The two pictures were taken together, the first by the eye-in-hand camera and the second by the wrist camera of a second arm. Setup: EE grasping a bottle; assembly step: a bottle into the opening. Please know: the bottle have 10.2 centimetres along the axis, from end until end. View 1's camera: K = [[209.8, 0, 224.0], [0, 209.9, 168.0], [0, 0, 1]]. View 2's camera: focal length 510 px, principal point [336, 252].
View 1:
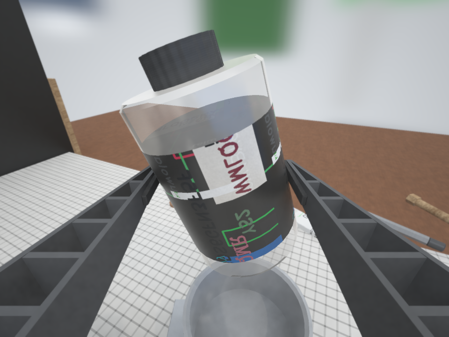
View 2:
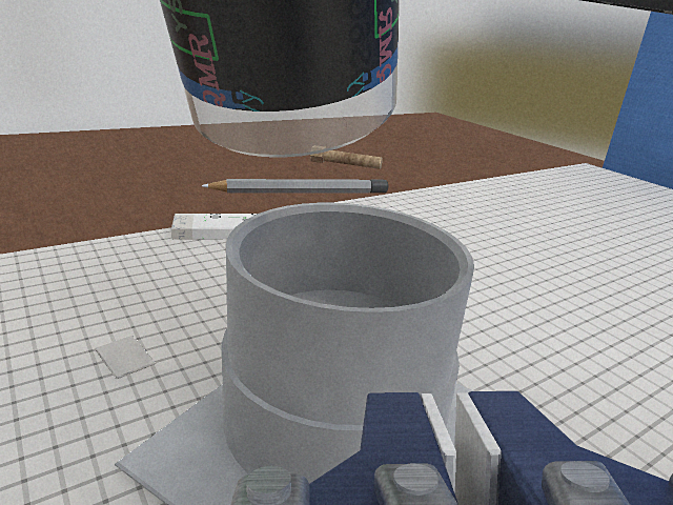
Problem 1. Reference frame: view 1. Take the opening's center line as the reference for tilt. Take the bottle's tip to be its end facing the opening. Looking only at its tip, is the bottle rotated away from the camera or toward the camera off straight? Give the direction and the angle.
Away from the camera, 5°
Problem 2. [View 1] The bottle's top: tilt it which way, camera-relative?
Away from the camera.
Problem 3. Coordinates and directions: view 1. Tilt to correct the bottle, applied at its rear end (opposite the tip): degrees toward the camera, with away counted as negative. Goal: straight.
-5°
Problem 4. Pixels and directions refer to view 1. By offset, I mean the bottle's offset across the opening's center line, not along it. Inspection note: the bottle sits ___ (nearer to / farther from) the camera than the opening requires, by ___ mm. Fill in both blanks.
Farther from, 22.7 mm
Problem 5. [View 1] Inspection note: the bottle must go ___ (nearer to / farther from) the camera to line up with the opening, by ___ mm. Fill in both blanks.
Nearer to, 22.7 mm
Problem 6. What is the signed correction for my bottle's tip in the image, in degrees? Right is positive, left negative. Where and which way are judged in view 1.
-17°
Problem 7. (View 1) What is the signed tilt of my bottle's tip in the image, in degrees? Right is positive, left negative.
17°
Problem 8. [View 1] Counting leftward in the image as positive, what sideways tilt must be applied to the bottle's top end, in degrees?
-17°
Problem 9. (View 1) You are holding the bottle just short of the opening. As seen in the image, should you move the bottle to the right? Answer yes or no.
Yes
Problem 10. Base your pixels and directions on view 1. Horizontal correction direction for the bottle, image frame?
right
